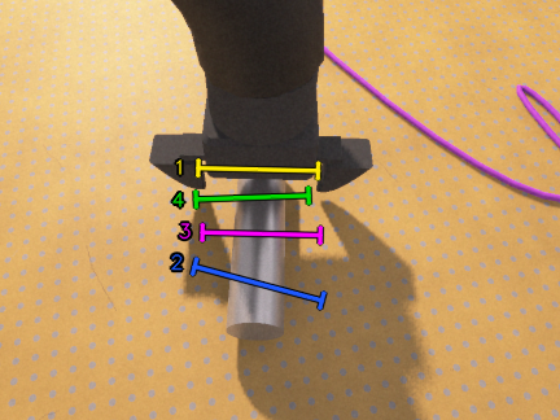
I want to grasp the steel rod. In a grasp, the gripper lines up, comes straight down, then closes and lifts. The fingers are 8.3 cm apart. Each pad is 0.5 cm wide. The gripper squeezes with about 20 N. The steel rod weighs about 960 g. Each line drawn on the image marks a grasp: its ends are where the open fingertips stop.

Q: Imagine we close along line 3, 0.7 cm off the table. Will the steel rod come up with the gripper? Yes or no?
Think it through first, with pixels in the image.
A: Open fingertips: [202, 232] and [320, 235]
Way in: clear.
The fingers overlap it by 2.8 cm from their tips.
Width at the pads: 3.5 cm
Once gripped, the pads press on it head-on.
Weight: about 960 g
Center of mass: [259, 235], 0.6 cm horizontally from the middle of where it's gripped
The pads can hold that.
Answer: Yes
